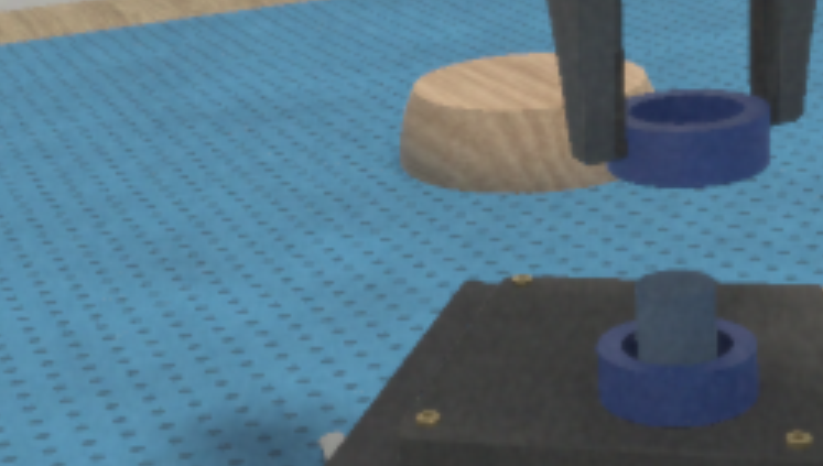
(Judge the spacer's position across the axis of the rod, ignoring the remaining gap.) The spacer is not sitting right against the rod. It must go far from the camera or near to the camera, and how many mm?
Near to the camera, by 4.2 mm.
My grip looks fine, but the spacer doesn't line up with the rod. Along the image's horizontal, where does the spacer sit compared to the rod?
To the right of it.
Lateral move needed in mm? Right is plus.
-2.6 mm
